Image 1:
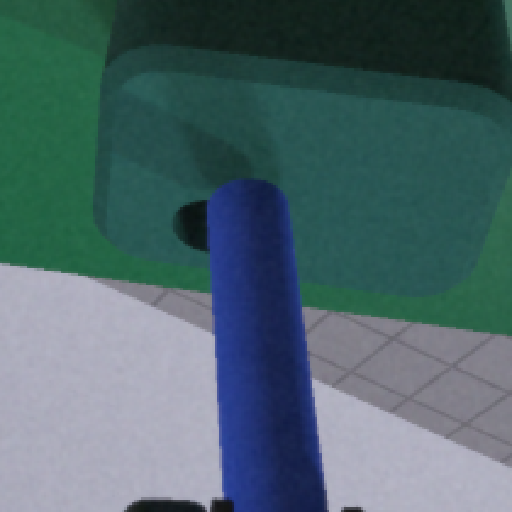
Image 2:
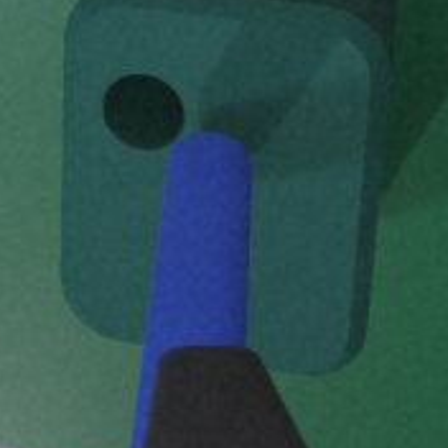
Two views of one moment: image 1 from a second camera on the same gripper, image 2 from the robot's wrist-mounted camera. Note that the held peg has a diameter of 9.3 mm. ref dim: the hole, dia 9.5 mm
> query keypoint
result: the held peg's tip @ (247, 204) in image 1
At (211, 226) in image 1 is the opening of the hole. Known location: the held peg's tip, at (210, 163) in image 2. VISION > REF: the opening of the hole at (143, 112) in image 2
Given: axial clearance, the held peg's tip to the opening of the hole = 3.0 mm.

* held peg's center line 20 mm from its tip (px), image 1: (260, 342)
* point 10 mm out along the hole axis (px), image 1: (204, 295)
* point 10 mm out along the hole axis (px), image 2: (123, 154)
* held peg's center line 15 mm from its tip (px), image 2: (202, 252)
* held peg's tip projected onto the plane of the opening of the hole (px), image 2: (214, 151)
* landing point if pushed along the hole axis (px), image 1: (248, 184)
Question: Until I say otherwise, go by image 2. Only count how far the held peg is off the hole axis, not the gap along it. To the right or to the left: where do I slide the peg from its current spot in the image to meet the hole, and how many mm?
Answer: To the left, 8.9 mm
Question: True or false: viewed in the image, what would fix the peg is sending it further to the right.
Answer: False
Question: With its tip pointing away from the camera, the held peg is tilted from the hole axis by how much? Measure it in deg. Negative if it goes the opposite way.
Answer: -3.8
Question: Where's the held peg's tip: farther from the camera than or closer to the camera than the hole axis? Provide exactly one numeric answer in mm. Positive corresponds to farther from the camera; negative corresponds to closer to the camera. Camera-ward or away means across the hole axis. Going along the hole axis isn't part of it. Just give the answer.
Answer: 1.0
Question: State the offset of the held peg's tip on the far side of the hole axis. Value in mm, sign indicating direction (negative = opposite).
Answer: 1.0
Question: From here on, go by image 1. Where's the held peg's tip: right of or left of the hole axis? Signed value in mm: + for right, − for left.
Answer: 4.0
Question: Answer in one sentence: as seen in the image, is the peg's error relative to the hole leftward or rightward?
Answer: Its error is rightward.
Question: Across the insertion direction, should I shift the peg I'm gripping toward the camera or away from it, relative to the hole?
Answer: I should shift it away from the camera.
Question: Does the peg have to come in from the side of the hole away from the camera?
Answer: No
